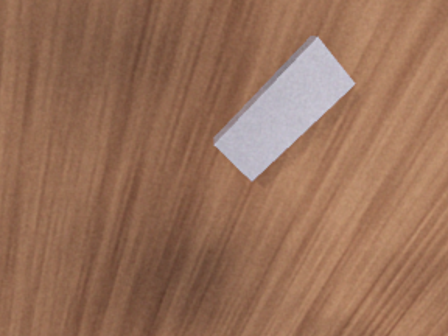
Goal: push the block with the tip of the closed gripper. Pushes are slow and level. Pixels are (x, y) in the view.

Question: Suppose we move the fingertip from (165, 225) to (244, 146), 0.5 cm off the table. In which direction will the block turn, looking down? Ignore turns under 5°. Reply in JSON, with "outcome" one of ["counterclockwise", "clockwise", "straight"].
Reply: {"outcome": "straight"}
